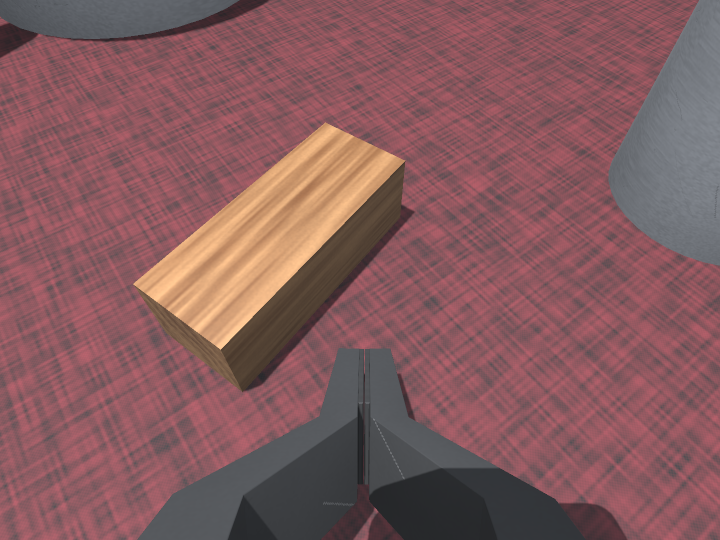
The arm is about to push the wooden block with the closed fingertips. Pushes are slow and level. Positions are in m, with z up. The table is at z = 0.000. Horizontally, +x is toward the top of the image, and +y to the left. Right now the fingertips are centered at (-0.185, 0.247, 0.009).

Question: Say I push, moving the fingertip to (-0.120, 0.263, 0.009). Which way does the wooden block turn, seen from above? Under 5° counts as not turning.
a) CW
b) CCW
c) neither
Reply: b
